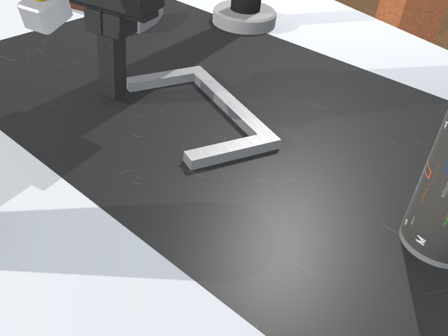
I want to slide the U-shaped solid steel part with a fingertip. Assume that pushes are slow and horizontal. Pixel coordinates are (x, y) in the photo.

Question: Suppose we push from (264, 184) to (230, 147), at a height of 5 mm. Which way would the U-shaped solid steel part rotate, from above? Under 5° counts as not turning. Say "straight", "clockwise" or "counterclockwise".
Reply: straight
